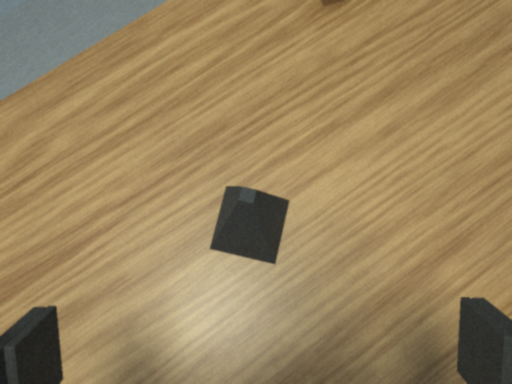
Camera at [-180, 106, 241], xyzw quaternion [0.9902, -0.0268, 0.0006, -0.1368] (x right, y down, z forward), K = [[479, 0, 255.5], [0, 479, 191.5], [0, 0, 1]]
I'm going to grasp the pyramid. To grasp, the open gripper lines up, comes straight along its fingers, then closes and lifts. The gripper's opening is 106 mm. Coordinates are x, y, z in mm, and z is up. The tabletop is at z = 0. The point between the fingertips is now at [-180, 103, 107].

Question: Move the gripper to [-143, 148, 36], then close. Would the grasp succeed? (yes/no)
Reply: yes

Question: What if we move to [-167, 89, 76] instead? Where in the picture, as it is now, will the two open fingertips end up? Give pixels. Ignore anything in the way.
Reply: [136, 380] and [465, 374]

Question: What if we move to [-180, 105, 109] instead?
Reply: [59, 331] and [458, 323]
